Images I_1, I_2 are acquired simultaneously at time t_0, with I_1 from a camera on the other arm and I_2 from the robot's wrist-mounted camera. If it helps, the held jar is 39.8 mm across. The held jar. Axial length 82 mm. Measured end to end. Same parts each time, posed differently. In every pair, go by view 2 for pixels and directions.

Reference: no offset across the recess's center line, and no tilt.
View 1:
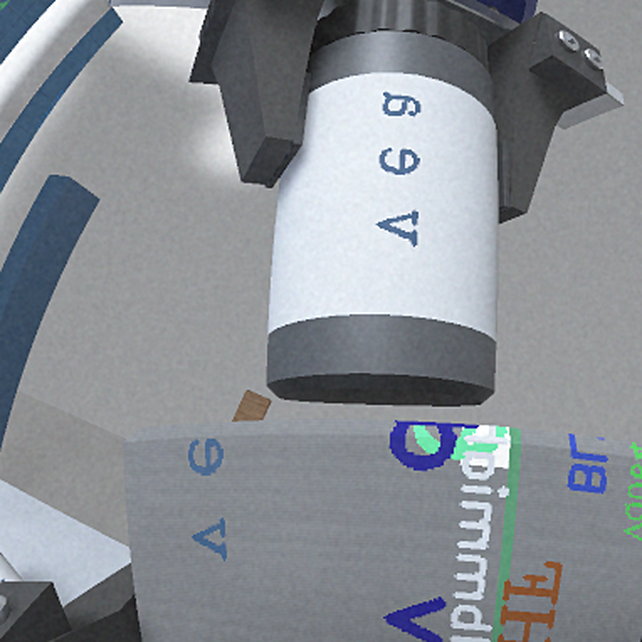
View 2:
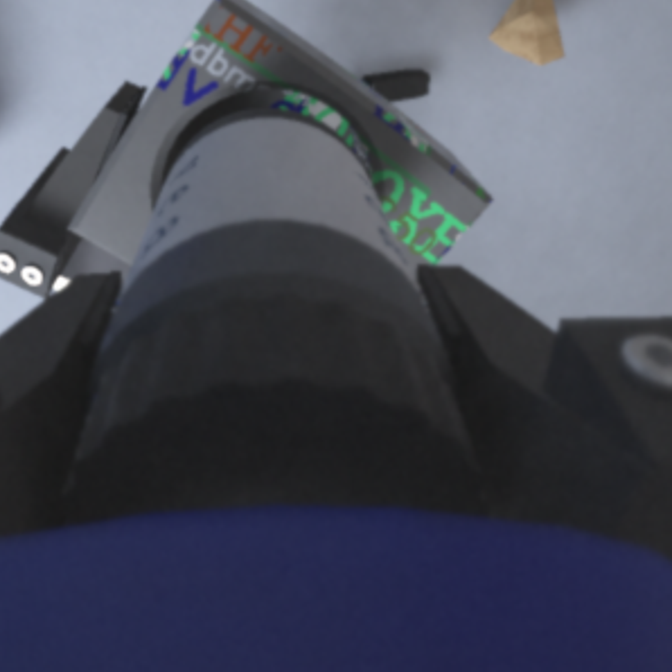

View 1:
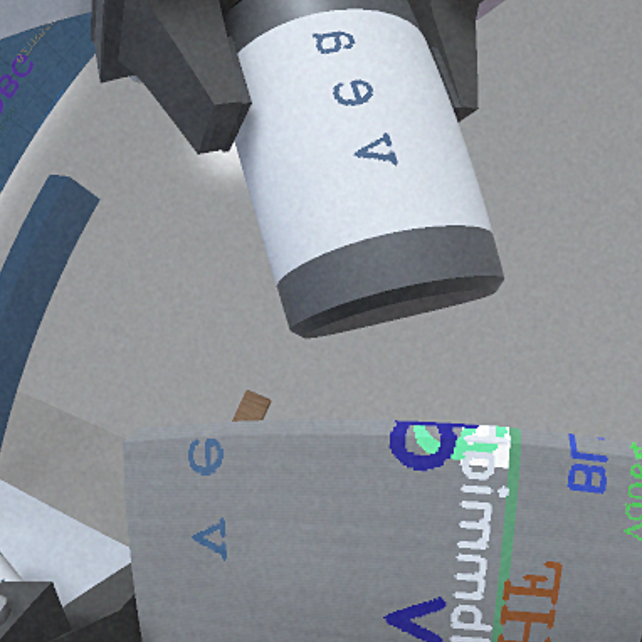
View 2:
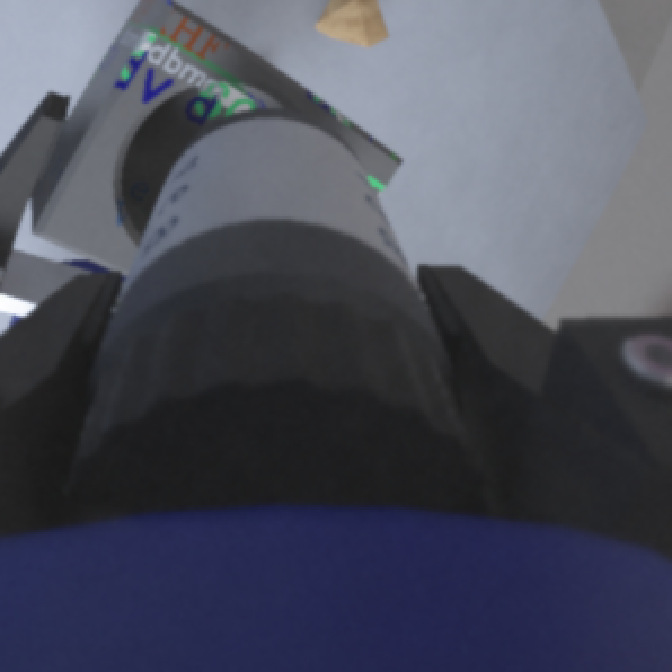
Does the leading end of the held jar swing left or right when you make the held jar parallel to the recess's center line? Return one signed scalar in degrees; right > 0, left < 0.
-19
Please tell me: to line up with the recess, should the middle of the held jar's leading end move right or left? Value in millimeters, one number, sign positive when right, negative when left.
-4
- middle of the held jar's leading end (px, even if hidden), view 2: (267, 205)
